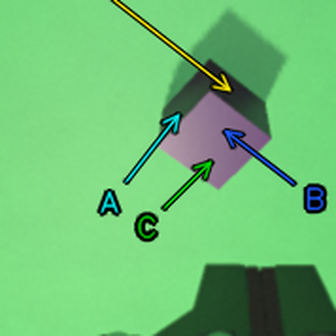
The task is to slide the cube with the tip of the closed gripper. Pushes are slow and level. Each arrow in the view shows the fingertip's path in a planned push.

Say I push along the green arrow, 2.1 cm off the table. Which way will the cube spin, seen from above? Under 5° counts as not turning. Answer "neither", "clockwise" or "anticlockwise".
anticlockwise
